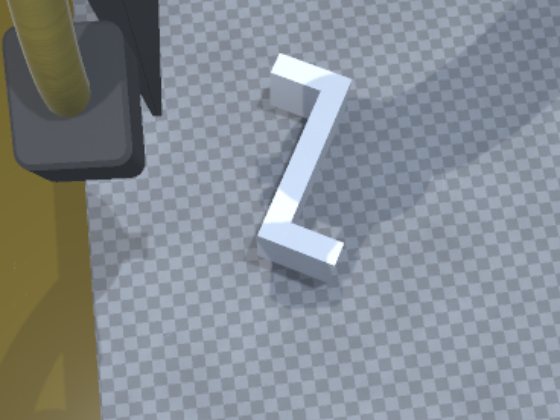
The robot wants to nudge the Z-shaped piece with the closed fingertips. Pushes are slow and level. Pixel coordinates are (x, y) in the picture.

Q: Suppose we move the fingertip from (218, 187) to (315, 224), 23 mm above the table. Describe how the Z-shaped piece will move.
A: It slides, and turns counterclockwise by about 20° (seen from above).

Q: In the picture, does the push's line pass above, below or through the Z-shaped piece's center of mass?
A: Below it

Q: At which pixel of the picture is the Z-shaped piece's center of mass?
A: (304, 168)

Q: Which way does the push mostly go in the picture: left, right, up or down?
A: right
